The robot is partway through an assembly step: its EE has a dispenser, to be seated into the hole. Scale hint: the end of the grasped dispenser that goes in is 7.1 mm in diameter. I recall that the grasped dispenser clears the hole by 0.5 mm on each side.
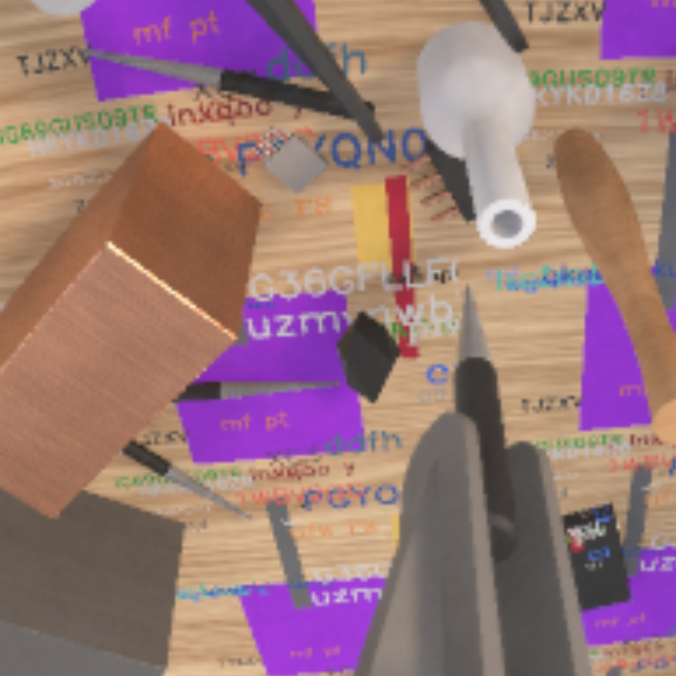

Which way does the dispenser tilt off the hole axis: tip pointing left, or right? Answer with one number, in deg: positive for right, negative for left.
1
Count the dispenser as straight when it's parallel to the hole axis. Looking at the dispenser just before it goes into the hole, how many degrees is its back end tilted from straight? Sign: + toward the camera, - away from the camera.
+17°
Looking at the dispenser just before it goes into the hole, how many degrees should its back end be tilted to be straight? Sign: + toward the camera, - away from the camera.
-17°
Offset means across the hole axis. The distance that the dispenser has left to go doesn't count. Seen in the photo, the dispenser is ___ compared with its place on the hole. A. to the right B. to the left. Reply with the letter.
B
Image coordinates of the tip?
(468, 288)
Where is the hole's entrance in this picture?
(507, 224)
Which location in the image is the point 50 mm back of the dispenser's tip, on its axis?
(475, 375)
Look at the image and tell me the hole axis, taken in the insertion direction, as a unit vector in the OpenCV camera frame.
[-0.15, -0.66, 0.73]
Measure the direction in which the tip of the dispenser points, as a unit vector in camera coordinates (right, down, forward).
[-0.09, -0.43, 0.90]
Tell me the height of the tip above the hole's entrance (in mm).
25.2 mm
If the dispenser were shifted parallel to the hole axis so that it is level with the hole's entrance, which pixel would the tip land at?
(459, 231)
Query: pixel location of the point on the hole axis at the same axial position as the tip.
(520, 280)
